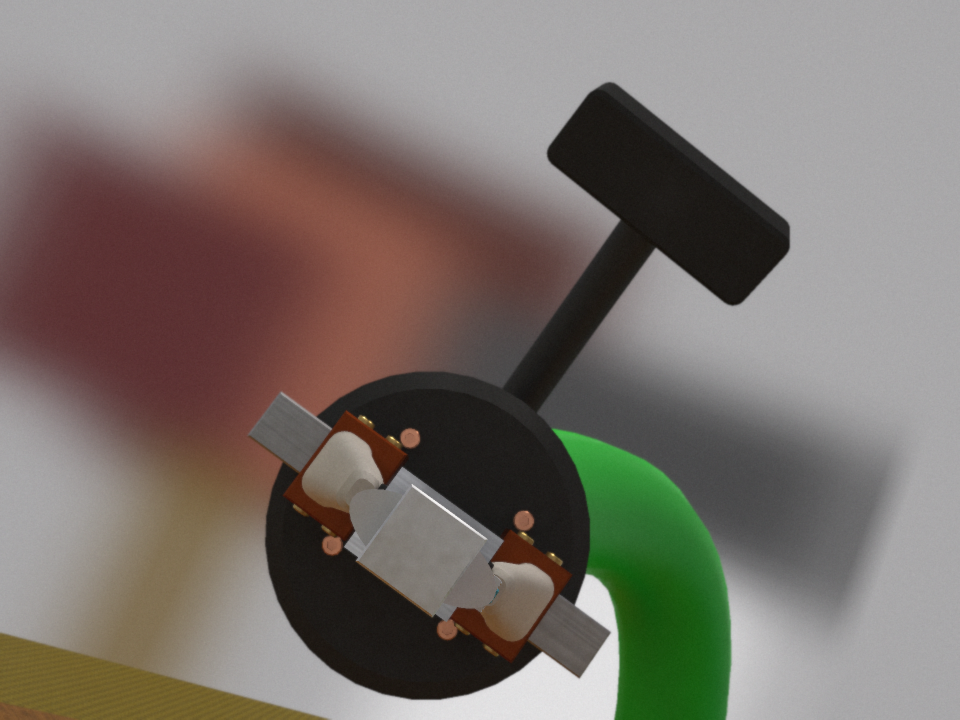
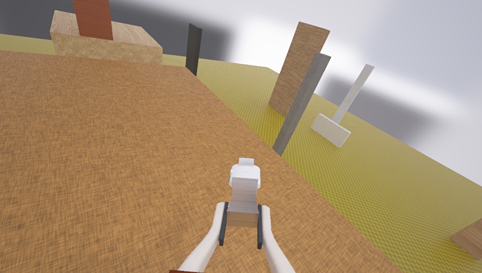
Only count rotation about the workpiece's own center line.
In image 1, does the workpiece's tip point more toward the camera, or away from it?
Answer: Toward
